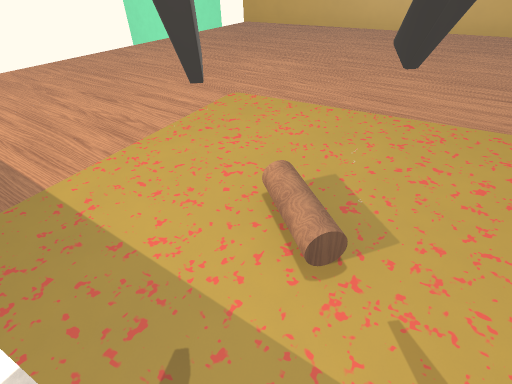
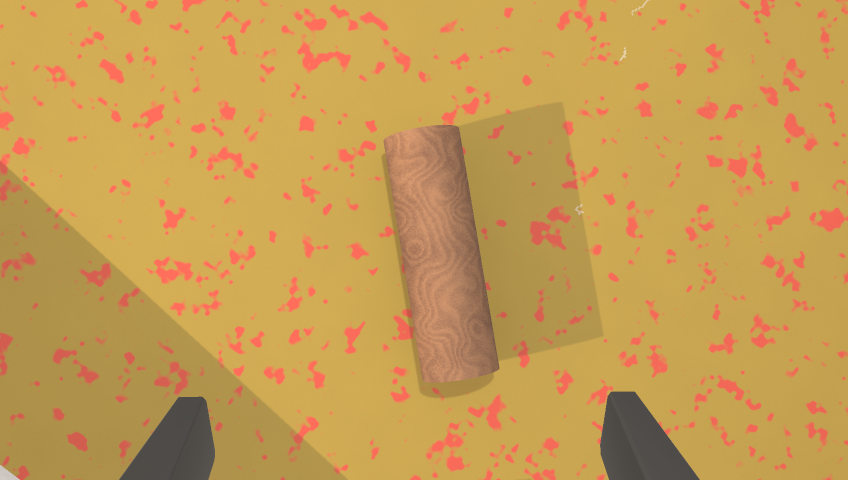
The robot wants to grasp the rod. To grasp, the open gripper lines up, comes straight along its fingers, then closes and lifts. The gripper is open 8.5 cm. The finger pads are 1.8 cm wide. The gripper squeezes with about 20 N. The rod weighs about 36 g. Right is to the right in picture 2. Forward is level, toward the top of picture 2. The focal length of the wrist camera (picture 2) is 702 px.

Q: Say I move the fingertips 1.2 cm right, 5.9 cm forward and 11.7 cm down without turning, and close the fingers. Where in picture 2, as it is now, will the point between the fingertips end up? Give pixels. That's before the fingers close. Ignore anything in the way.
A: [438, 206]

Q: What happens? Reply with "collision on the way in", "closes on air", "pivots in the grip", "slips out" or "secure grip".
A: secure grip
